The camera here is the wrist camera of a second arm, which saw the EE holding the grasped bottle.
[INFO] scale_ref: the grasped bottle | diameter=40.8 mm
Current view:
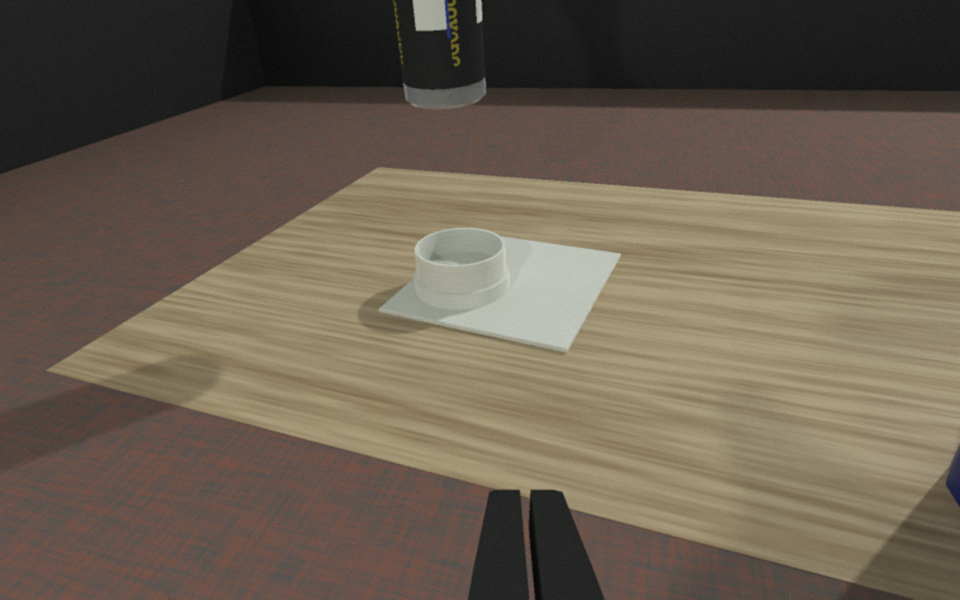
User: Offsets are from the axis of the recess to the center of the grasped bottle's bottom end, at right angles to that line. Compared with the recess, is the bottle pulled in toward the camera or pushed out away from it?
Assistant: Pushed out
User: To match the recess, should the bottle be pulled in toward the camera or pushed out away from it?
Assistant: Pulled in
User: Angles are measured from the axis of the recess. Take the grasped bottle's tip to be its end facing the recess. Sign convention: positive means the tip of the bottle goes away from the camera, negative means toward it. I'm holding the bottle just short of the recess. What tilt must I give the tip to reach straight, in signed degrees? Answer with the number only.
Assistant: -4
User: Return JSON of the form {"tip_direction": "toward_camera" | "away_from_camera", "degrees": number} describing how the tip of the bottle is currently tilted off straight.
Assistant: {"tip_direction": "away_from_camera", "degrees": 4}
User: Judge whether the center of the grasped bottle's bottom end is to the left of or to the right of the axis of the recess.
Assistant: Left
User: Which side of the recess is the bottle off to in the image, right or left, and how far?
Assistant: Left, 2.0 mm
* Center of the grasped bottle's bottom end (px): [446, 98]
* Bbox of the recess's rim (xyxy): [417, 228, 502, 264]
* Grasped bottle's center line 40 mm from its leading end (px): [438, 12]
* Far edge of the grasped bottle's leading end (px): [445, 89]
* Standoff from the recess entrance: 81.2 mm
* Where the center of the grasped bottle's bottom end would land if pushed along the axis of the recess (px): [456, 244]
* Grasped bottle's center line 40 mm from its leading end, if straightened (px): [439, 11]
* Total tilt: 4 degrees
